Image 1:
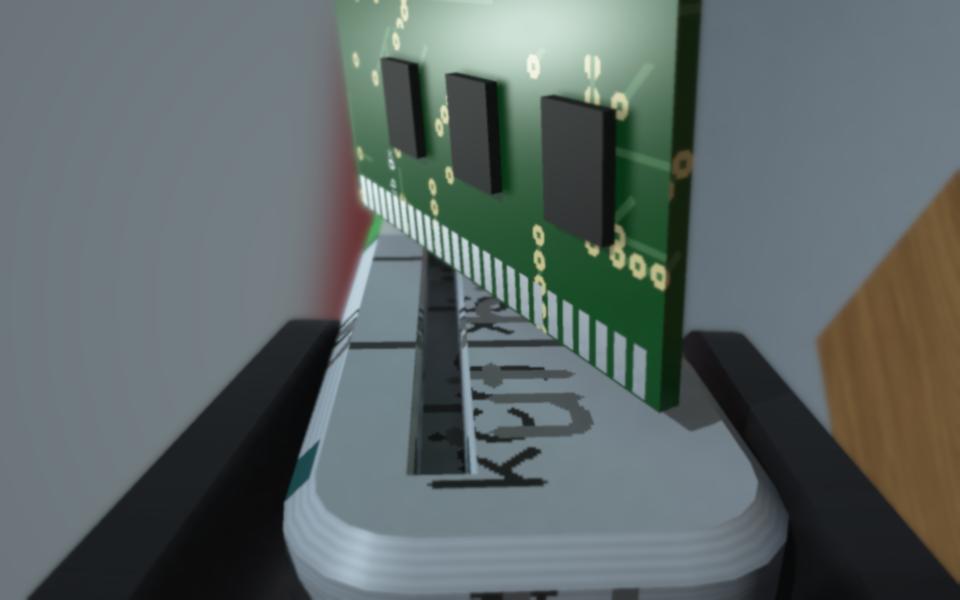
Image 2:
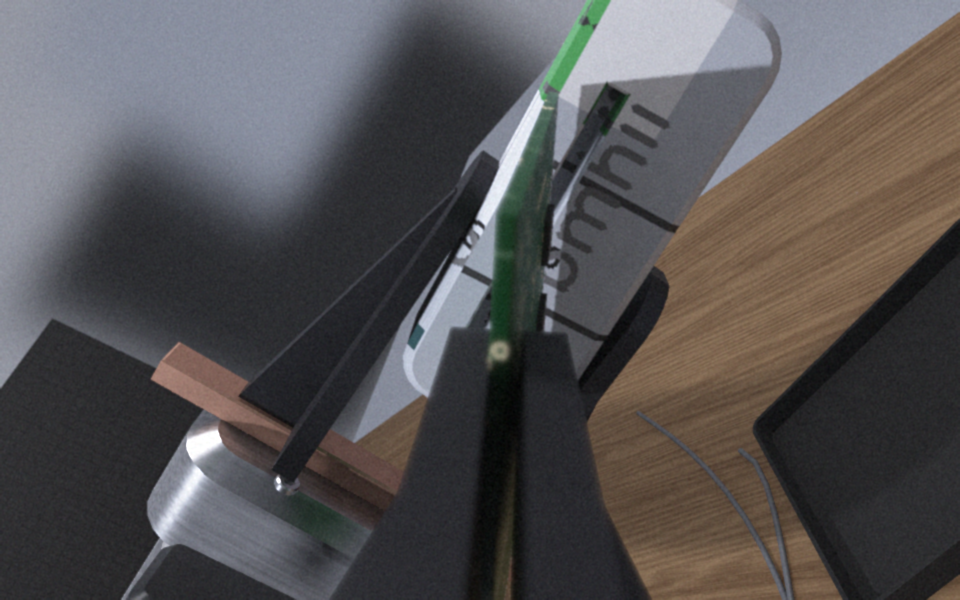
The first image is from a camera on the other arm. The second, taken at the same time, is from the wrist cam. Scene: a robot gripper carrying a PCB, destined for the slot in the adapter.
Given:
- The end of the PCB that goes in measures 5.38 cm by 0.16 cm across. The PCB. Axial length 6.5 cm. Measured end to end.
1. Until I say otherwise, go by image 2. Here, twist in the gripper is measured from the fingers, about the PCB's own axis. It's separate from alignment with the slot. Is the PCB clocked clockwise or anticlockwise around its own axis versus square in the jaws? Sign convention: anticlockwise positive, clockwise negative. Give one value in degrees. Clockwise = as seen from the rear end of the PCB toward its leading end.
-1

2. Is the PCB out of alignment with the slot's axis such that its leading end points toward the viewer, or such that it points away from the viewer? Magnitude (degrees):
1° toward

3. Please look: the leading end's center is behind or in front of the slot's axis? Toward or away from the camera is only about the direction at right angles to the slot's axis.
Behind

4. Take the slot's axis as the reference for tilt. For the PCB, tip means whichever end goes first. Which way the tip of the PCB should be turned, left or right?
It should be turned to the left.

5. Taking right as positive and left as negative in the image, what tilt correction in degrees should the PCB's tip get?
-5°

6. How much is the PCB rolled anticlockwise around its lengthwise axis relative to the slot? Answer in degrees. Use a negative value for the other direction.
+25

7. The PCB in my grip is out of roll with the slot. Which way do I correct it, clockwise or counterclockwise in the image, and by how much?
Clockwise, by 25°.
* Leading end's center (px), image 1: (471, 275)
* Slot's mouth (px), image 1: (441, 301)
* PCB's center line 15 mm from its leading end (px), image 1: (459, 109)
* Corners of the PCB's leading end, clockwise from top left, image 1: (363, 206), (376, 204), (671, 402), (651, 410)
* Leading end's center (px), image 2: (540, 260)
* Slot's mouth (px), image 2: (529, 241)
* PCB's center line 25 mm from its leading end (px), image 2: (528, 323)
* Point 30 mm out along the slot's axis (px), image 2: (531, 310)
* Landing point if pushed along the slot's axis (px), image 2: (540, 254)
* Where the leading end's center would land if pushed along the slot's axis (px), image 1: (471, 306)

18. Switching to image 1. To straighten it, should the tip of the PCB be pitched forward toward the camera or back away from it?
The tip should be pitched forward toward the camera.

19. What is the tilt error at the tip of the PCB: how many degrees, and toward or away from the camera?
4° away from the camera
